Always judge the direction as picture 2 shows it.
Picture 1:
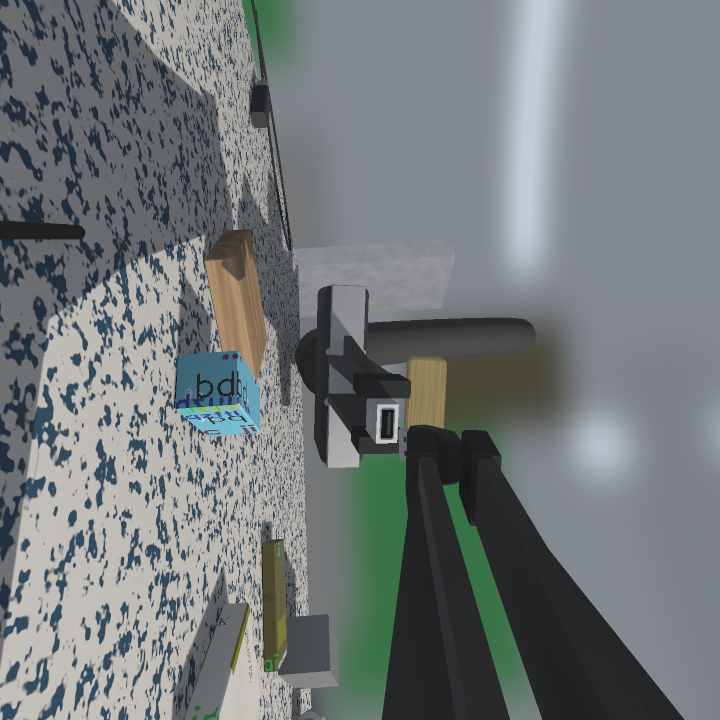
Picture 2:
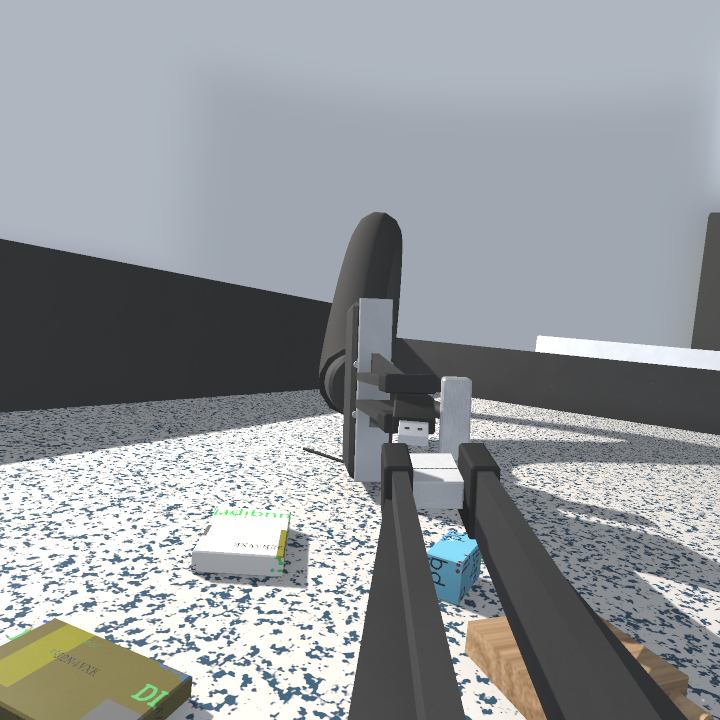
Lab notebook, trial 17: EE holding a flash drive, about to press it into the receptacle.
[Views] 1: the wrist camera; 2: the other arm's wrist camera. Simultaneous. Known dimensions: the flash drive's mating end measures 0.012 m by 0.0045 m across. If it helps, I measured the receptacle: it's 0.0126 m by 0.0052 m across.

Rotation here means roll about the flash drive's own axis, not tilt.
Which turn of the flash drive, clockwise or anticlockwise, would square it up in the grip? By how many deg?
Anticlockwise, 3°
